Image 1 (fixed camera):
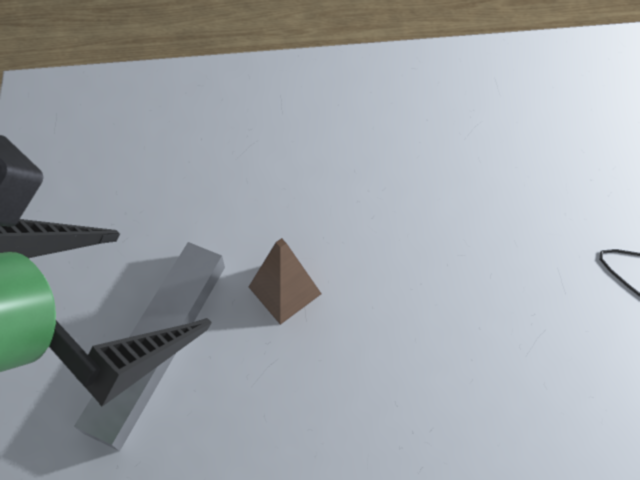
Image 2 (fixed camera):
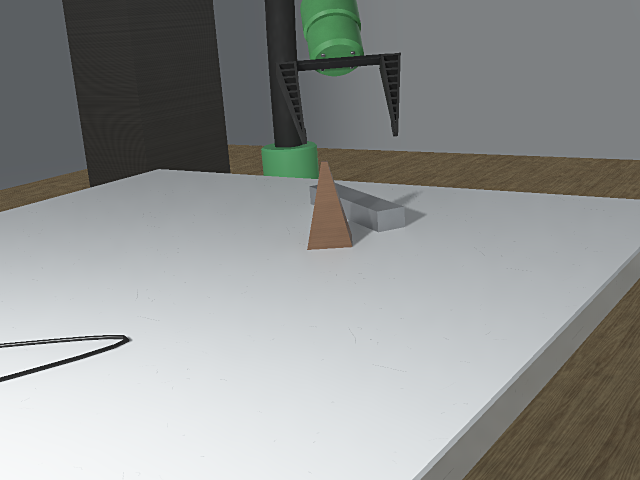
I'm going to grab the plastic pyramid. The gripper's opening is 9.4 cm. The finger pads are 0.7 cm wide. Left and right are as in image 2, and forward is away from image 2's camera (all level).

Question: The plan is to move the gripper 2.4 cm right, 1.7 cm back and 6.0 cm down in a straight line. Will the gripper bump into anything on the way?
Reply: No
